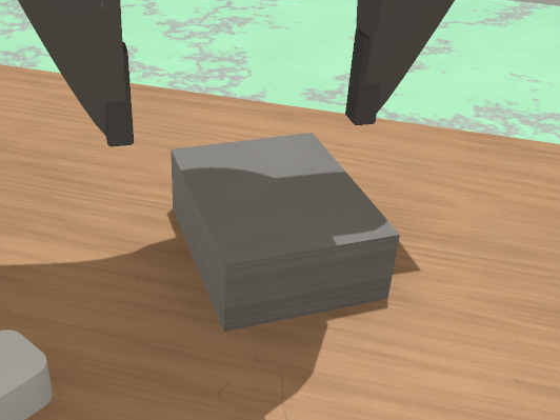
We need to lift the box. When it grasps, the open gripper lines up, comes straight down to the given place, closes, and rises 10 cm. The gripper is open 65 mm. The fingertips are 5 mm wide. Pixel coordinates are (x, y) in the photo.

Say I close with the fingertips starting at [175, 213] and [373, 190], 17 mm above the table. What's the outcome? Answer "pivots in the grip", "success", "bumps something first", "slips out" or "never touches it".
success
